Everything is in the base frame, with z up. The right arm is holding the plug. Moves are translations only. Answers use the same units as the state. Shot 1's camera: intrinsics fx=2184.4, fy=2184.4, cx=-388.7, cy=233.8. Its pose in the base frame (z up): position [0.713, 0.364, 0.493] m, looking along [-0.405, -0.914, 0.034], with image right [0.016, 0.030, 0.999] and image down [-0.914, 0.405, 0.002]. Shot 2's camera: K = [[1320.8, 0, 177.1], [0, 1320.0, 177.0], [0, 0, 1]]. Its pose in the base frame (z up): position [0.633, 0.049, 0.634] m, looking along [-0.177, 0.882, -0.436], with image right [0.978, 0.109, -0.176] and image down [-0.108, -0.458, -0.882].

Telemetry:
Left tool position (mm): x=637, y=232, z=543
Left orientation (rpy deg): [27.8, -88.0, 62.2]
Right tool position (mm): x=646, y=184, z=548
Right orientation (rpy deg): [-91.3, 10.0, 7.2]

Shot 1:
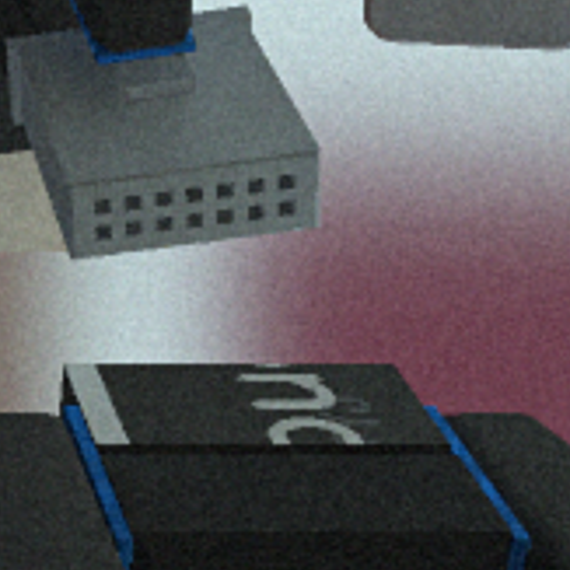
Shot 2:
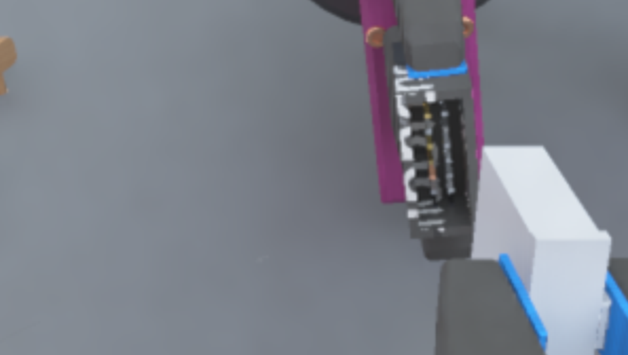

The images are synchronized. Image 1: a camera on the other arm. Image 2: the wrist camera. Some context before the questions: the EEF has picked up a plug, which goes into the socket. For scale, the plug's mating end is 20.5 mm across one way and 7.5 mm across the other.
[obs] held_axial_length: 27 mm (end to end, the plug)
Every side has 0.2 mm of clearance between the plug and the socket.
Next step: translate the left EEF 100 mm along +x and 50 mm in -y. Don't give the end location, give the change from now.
x=100, y=-50, z=0
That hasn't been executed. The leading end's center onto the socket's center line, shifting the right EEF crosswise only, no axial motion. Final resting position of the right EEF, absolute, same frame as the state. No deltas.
x=639, y=184, z=544
